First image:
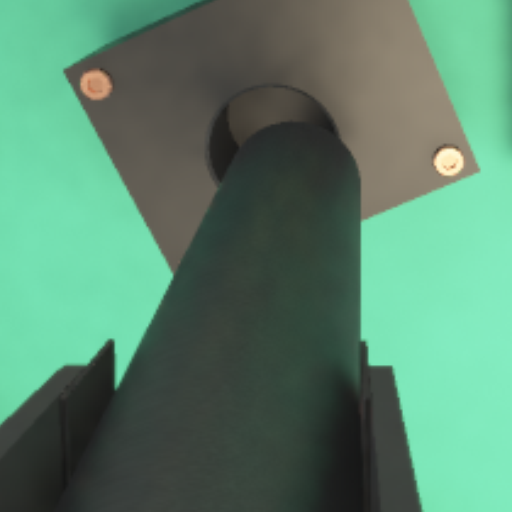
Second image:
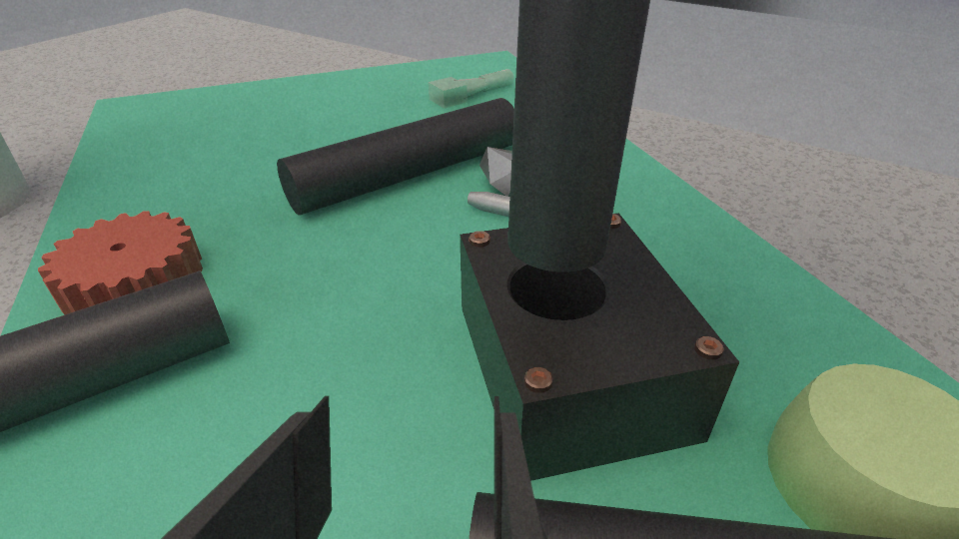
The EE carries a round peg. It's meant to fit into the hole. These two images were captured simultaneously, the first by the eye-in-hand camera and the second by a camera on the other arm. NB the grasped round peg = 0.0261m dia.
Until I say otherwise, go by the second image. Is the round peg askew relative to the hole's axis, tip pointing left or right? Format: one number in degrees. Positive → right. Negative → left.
-1
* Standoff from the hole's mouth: 19.3 mm
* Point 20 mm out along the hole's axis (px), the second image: (563, 228)
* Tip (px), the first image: (294, 185)
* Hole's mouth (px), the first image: (273, 151)
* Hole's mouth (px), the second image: (557, 285)
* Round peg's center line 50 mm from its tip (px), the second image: (578, 48)
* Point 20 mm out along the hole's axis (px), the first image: (264, 180)
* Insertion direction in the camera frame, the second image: [0.00, 0.79, 0.61]

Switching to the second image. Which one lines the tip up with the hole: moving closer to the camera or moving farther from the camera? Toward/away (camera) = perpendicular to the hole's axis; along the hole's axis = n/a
Farther
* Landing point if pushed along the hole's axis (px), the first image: (299, 157)
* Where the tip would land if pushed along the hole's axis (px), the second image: (551, 297)
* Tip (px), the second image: (556, 242)

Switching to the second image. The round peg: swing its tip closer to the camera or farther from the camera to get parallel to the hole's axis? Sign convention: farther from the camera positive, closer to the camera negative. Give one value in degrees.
1
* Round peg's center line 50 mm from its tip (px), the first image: (268, 295)

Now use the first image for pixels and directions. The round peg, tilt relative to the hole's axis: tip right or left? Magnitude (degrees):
Right, 1 degree
